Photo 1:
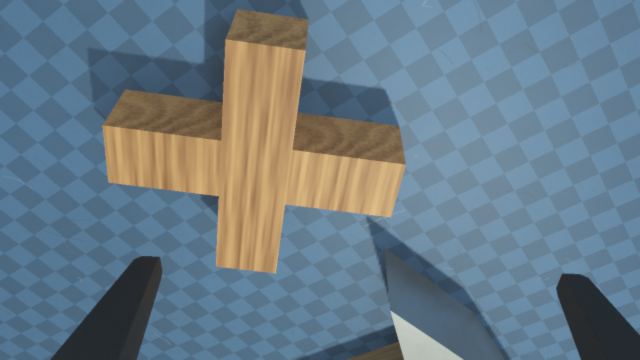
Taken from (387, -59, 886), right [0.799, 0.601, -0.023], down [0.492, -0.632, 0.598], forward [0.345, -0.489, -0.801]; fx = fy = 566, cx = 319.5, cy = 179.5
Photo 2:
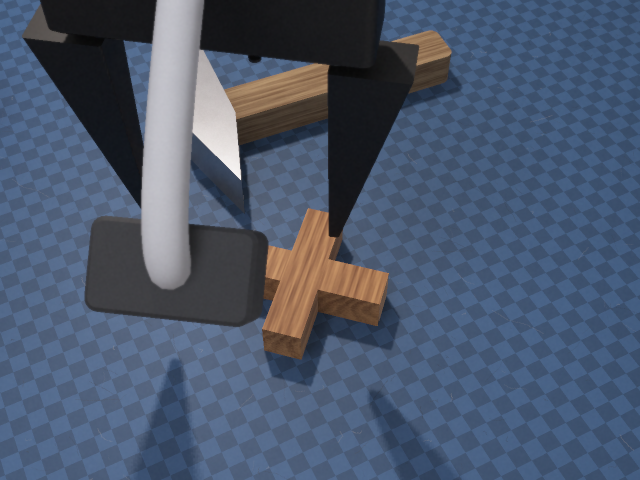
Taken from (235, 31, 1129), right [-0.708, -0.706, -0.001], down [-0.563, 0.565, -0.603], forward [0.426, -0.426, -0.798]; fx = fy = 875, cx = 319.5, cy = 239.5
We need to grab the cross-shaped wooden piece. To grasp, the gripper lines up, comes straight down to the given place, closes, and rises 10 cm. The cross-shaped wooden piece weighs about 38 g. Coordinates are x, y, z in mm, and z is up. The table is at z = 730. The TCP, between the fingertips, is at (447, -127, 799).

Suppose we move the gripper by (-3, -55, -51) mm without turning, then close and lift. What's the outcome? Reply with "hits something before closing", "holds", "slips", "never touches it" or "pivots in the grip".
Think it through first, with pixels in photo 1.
Open fingertips: (116, 243) and (374, 254)
Their height above the table: 18 mm
Way in: clear.
The fingers overlap it by 4 mm from their tips.
Width at the pads: 20 mm
Once gripped, the pads press on it about 5° from head-on.
Weight: about 38 g
Center of mass: (258, 153), 34 mm horizontally from the middle of where it's gripped
The pads can hold that.
Answer: holds

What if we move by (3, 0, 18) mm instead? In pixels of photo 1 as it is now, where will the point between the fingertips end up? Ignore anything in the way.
(375, 345)

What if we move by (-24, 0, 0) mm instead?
(267, 220)
